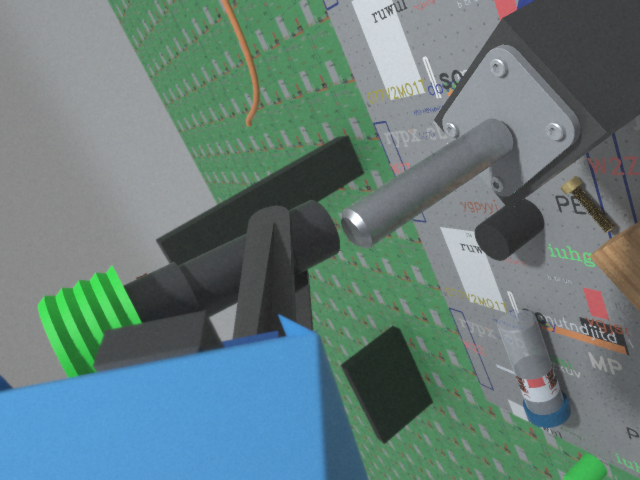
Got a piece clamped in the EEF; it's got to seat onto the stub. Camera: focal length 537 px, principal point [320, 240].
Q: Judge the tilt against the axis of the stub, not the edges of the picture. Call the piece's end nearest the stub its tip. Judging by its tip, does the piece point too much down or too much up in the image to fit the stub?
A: down
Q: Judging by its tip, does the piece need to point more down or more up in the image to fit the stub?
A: up
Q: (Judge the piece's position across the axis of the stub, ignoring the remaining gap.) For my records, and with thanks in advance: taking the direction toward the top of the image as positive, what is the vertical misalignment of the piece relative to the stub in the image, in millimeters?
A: +5.2 mm
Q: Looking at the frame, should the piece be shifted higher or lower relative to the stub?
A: Lower
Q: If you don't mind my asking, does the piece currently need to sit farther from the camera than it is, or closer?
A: closer
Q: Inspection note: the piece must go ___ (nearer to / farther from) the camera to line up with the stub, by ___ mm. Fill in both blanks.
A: Nearer to, 6.0 mm
